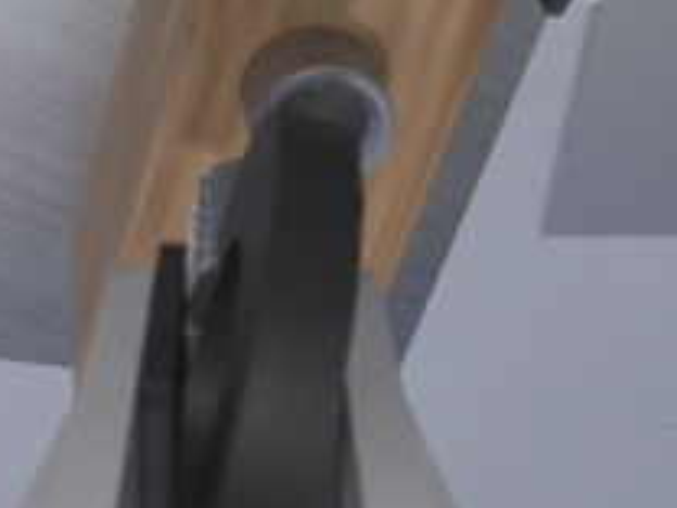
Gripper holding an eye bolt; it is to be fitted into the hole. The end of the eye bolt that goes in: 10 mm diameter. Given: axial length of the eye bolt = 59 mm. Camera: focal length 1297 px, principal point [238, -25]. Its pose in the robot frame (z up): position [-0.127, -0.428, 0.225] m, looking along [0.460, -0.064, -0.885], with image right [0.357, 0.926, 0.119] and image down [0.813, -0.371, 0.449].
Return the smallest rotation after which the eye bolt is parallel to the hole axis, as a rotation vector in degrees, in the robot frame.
[-2, 14, 0]
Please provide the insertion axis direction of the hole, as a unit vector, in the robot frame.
[0.00, 0.00, -1.00]
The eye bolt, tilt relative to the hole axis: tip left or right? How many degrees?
right, 4°
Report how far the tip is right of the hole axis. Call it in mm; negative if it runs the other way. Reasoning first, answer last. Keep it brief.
Tip at [242, 200], hole at [323, 132]
Gap along the axis ≈ 11.7 mm
Pushed straight in, it lands at [229, 135]
Its miss has a component of 92.5 px left
Scale that way ≈ 9.08 px/mm
Offset = 92.5 / 9.08 = 10.2 mm
=> -10.2
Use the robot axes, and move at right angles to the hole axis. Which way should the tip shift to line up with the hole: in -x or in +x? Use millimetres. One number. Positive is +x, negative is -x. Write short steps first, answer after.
Move right ≈ 10.2 mm, along [0.14, 0.99, 0.00]
Move away from the camera ≈ 2.7 mm, along [0.99, -0.14, 0.00]
x: 10.2 × 0.14 + 2.7 × 0.99 = 4.1 mm
=> 4.1
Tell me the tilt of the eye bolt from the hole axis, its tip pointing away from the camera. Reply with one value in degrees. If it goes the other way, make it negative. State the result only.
14
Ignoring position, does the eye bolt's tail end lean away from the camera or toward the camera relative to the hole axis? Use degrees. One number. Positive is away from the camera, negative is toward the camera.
-14
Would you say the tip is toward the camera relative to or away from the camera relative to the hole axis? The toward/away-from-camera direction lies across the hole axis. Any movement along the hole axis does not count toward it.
toward
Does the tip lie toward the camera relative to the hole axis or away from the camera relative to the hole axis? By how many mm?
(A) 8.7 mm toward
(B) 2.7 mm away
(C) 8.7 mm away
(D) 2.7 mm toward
D
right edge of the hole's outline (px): [371, 119]
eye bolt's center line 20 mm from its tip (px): [240, 297]
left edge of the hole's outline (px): [276, 144]
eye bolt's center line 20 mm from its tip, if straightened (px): [269, 337]
